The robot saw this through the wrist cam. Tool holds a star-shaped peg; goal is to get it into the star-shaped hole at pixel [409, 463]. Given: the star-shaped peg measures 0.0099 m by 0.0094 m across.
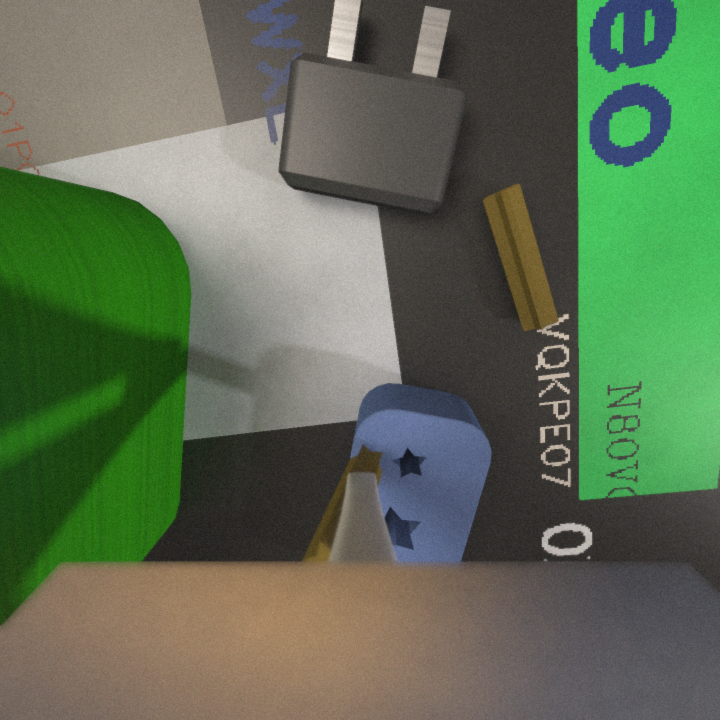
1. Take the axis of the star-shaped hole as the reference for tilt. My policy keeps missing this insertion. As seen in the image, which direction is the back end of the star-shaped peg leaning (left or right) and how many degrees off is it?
Left, 7 degrees

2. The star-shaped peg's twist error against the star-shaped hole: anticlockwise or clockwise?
The twist error is anticlockwise.

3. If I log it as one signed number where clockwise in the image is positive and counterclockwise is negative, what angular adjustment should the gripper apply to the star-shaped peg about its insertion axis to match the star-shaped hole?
9°

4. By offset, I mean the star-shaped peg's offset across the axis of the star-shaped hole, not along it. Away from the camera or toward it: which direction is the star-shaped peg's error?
Toward the camera.

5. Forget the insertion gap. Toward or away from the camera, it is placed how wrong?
Too much toward the camera

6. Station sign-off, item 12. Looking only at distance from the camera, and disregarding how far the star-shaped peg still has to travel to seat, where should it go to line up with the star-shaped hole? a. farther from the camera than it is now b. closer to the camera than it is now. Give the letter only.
a

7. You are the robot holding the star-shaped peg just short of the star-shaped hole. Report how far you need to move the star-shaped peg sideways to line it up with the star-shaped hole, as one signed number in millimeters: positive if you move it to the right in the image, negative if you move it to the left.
+12.0 mm

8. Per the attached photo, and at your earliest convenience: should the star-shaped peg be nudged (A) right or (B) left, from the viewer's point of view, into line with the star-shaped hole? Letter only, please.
A
